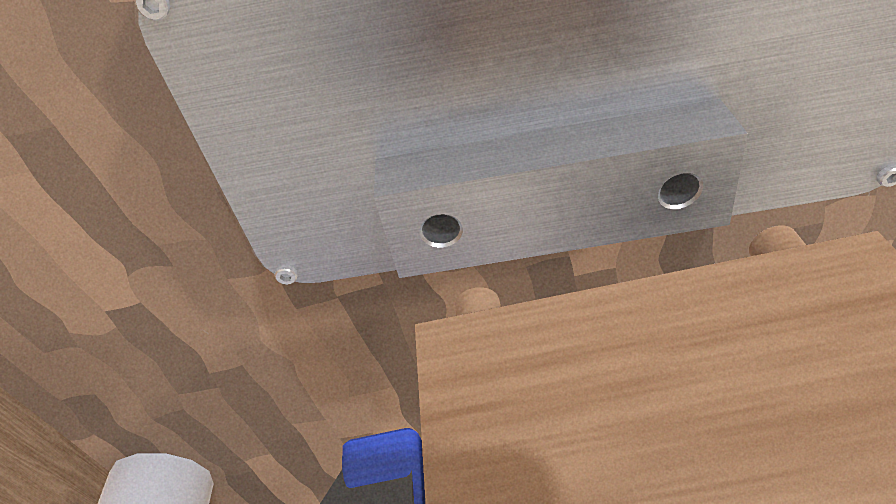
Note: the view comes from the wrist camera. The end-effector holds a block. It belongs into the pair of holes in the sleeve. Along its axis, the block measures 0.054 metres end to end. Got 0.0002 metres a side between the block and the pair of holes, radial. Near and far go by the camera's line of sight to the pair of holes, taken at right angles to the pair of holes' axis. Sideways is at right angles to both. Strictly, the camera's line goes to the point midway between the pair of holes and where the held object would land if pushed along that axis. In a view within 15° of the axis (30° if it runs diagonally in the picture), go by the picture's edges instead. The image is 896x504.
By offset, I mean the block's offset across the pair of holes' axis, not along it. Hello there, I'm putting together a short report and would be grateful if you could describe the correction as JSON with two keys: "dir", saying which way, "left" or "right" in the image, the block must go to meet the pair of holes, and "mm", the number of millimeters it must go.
{"dir": "left", "mm": 7}
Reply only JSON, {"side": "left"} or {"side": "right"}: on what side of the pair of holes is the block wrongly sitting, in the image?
{"side": "right"}
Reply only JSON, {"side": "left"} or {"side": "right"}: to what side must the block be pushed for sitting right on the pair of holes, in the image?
{"side": "left"}
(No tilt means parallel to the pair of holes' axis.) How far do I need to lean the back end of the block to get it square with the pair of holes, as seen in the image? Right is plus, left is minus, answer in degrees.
-2°
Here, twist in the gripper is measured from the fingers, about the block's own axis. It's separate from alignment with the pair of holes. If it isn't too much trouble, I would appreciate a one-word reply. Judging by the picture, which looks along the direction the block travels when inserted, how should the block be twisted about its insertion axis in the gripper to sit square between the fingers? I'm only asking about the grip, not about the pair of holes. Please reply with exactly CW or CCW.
CCW
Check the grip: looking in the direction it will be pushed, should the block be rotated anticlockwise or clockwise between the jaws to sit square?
It should be rotated anticlockwise between the jaws.
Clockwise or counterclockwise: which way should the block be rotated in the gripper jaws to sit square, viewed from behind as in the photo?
Counterclockwise
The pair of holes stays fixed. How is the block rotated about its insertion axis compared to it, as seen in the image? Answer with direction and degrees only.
counterclockwise 2 degrees
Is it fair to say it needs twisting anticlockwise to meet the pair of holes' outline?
No
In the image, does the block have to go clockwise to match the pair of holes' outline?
Yes.
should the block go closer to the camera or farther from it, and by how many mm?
farther from the camera, 4 mm
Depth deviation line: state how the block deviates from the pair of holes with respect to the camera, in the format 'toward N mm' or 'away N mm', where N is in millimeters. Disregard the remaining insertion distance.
toward 4 mm
